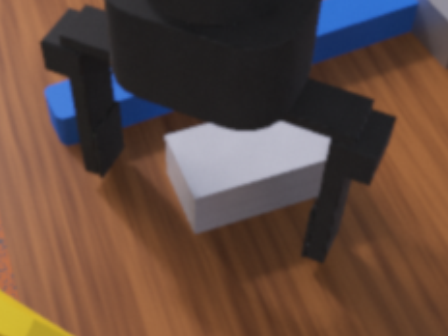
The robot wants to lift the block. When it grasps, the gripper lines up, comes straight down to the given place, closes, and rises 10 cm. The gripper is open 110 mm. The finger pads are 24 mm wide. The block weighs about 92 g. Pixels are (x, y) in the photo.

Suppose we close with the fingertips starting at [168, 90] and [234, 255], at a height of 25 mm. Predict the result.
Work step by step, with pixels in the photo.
Way in: clear.
The fingers overlap it by 5 mm from their tips.
Width at the pads: 43 mm
Once gripped, the pads press on it head-on.
Weight: about 92 g
Center of mass: [254, 163], 32 mm horizontally from the middle of where it's gripped
The pads can hold that.
Answer: It's held firmly, and lifts cleanly.
